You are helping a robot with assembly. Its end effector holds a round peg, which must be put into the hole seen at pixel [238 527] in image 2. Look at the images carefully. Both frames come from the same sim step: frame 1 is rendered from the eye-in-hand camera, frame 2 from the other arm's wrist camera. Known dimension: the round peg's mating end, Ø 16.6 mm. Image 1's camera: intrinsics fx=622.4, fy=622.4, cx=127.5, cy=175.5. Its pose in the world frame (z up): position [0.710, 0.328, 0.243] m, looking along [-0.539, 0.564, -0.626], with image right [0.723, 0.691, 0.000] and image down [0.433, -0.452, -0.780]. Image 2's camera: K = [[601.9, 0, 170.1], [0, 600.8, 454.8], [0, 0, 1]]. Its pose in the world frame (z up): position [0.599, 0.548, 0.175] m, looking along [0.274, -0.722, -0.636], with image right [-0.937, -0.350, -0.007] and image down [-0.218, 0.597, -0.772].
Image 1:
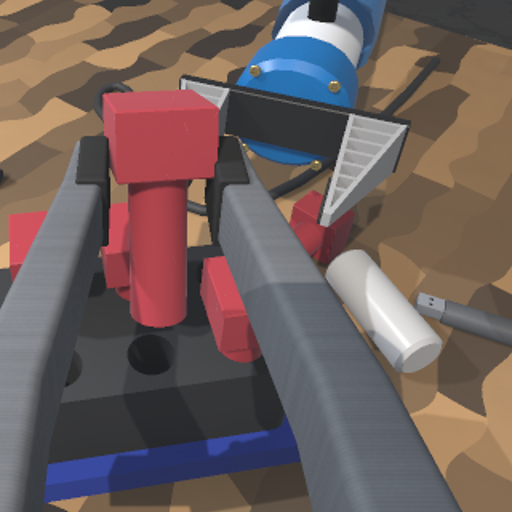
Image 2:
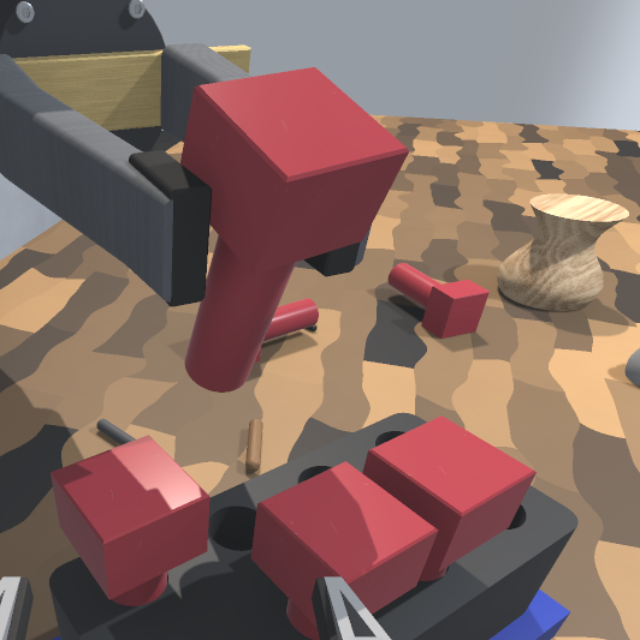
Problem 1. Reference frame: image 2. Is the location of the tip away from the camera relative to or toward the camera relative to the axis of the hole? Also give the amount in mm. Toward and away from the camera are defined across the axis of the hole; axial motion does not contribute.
13.6 mm away

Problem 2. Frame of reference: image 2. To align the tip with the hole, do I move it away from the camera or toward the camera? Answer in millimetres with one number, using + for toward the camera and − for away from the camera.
13.6

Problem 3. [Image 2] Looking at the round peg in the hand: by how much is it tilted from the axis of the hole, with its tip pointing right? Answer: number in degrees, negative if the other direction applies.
-11

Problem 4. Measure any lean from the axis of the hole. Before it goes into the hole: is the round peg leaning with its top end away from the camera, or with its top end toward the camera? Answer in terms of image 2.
toward

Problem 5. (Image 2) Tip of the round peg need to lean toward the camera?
Yes
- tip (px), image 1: (158,312)
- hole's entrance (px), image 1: (151,354)
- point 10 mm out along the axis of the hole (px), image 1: (151,337)
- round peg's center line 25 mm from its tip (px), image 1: (158,234)
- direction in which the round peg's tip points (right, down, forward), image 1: [0.02, 0.95, 0.30]
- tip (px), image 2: (216,366)
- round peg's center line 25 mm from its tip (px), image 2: (242,292)
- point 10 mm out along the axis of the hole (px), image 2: (240,501)
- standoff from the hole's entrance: 43.6 mm
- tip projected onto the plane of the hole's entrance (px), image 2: (210,492)
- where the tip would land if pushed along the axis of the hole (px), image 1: (154,394)
